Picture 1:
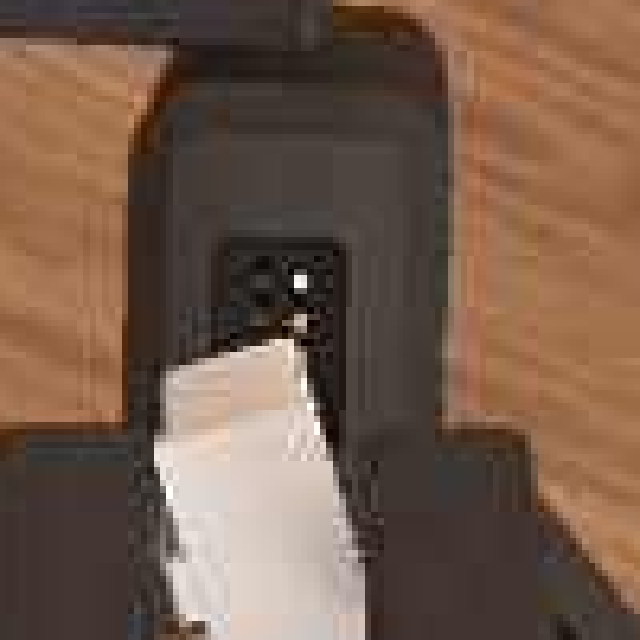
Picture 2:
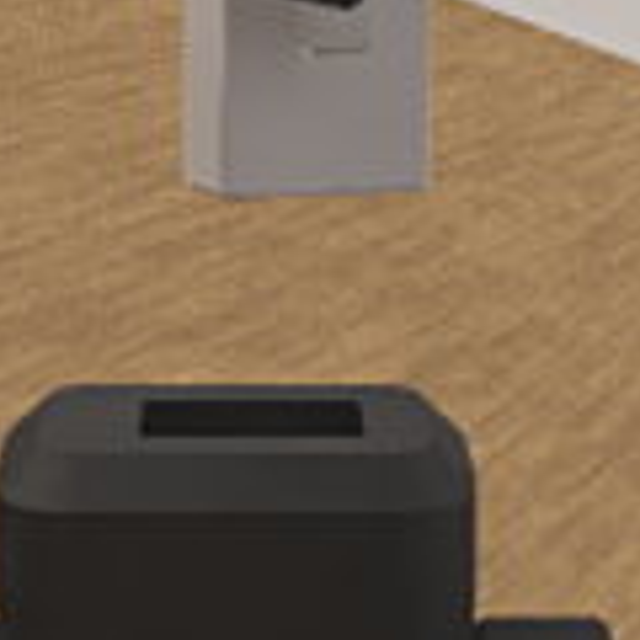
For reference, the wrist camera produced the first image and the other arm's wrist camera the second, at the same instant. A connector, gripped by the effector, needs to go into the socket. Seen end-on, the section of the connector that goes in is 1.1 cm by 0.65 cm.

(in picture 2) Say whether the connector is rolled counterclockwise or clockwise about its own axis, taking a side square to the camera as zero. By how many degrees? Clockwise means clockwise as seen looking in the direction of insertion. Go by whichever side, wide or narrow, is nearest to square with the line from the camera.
20 degrees counterclockwise
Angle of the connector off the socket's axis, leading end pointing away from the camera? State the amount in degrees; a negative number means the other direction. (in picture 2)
-5
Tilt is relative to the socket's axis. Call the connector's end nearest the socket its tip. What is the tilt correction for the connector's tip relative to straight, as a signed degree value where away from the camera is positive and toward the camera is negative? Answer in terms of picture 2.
+5°
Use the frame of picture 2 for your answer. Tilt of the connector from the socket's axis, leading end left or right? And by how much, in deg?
0 degrees
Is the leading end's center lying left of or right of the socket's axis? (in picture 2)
Right
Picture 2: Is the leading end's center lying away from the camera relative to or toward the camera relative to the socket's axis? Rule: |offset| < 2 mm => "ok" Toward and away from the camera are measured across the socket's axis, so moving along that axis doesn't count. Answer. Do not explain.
ok
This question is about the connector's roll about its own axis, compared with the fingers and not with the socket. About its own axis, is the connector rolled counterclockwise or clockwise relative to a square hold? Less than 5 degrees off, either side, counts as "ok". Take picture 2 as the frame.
Counterclockwise
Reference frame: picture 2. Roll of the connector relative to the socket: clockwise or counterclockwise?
Counterclockwise
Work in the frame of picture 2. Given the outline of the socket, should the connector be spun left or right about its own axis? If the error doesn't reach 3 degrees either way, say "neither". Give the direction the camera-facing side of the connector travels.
Left
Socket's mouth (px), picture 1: [278, 346]
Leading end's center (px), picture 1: [259, 462]
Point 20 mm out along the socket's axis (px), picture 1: [260, 450]
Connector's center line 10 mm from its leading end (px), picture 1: [268, 523]
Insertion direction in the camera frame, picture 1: [0.04, -0.14, 0.99]
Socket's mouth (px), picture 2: [251, 418]
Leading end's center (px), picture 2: [305, 188]
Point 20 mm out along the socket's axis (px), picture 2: [251, 30]
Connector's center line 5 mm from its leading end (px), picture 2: [306, 88]
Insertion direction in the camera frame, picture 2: [0.00, 0.98, 0.21]
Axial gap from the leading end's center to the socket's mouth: 12.1 mm
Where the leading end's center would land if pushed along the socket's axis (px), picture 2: [304, 420]
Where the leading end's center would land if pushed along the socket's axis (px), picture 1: [270, 399]
